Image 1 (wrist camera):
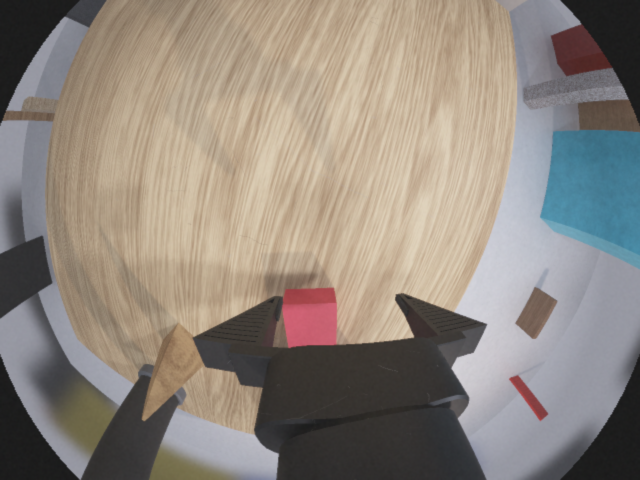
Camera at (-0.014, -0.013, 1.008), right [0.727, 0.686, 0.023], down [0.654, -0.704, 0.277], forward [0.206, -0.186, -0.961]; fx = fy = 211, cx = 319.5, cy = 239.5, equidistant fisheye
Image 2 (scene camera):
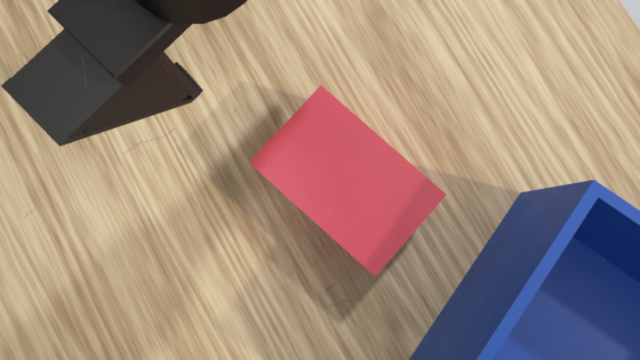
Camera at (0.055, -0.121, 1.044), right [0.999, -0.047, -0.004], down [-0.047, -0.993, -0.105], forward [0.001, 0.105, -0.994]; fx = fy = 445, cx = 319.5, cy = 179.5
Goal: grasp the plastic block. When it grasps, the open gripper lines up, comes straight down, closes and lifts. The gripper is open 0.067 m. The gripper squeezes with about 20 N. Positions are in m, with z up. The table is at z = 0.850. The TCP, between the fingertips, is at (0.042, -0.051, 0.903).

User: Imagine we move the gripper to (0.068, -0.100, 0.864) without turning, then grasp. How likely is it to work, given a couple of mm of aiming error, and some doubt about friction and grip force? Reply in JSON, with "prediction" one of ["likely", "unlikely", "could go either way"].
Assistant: {"prediction": "likely"}
